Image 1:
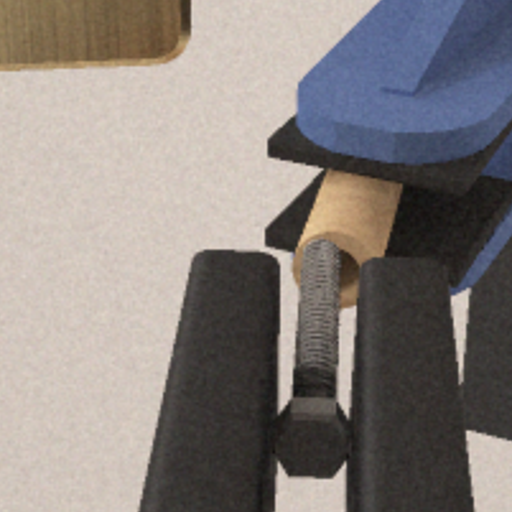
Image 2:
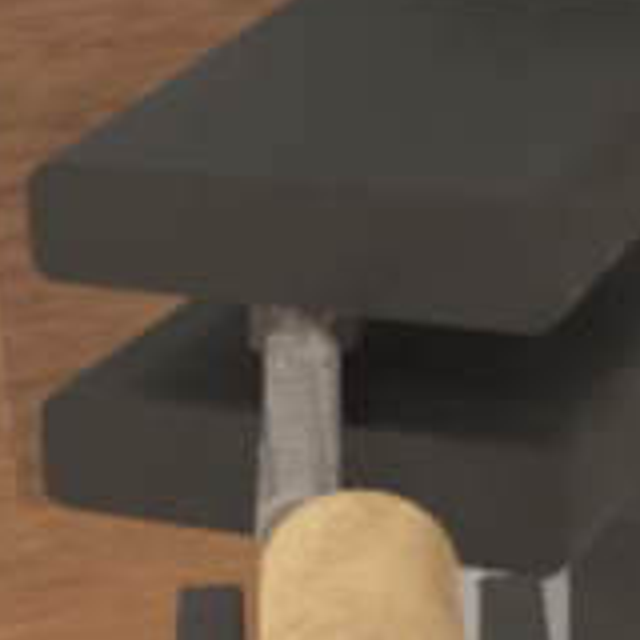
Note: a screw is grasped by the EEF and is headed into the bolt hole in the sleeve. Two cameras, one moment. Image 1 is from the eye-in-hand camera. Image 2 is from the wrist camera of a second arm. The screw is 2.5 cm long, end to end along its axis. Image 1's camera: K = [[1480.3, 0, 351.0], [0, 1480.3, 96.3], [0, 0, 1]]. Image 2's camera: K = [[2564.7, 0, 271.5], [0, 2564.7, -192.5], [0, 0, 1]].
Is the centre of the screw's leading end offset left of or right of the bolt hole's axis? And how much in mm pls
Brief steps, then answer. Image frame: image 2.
Tip at [298, 535], bolt hole at [359, 578]
Gap along the axis ≈ 1.5 mm
Pushed straight in, it lands at [298, 558]
Its miss has a component of 61.1 px left
Scale that way ≈ 29.41 px/mm
Offset = 61.1 / 29.41 = 2.1 mm
Answer: Left, 2.1 mm
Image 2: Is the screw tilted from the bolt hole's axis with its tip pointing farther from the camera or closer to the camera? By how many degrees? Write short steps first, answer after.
Tip at [298, 535]
20 mm back along its center line: [302, 338]
If it were straight, that would be at [298, 275]
The difference has a component of 60.5 px farther from the camera
At about 21.58 px/mm, that's 60.5 / 21.58 = 2.8 mm
Its rear end leans asin(2.8 / 20) = 8° that way, so its tip points closer to the camera
Answer: Closer, 8 degrees
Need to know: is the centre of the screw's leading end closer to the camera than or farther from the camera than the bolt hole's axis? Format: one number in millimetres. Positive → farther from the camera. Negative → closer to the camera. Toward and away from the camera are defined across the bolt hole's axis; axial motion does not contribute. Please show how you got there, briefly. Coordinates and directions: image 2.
Image 2: tip at [298, 535], bolt hole at [359, 578]
Image 1: tip at [321, 254], bolt hole at [334, 270]
Let g be the gap along the axis, d the offset away from image 2's camera, and s the offset to the right in image 2
s ≈ -2.1 mm
In image 2 it looks 1.5 mm out along the axis: 0.54 g - 0.84 d - 0.02 s = 1.5
In image 1 it looks -1.3 mm across the axis (right is positive): 0.97 d + 0.26 s = -1.3
Solving: g = 1.5 mm, d = -0.8 mm
Answer: -0.8
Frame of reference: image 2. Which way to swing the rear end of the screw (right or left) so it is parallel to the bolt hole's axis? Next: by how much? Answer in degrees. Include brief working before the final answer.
Tip at [298, 535]
20 mm back along its center line: [302, 338]
If it were straight, that would be at [298, 275]
The difference has a component of 3.0 px right
At about 23.74 px/mm, that's 3.0 / 23.74 = 0.1 mm
Its rear end leans asin(0.1 / 20) = 0° that way
Answer: 0 degrees
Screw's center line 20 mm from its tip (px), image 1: [314, 402]
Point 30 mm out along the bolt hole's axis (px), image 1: [255, 509]
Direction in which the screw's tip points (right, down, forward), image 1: [0.01, -0.37, 0.93]
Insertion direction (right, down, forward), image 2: [-0.01, 0.27, -0.96]
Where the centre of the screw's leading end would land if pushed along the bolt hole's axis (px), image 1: [324, 246]
